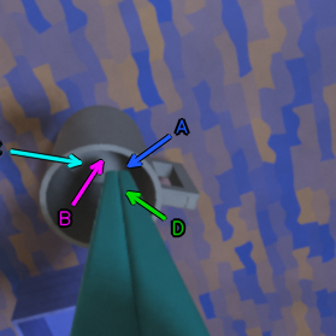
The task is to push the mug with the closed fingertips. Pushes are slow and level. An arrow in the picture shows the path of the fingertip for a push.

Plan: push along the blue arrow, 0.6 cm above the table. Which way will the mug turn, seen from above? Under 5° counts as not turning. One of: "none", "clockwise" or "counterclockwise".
clockwise
